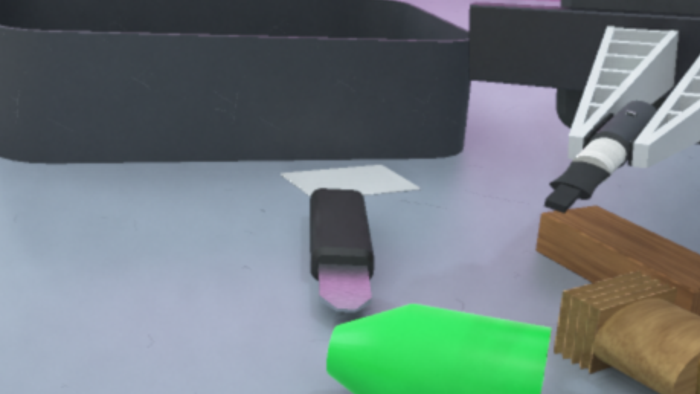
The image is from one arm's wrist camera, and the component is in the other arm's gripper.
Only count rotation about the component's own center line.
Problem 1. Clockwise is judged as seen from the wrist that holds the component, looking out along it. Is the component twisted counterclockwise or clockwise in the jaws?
counterclockwise

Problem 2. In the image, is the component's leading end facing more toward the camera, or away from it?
toward

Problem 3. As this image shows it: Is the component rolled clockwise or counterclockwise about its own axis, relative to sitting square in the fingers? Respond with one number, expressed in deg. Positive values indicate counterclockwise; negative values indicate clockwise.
-11

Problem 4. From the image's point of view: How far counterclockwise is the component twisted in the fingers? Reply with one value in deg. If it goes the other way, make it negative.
-11
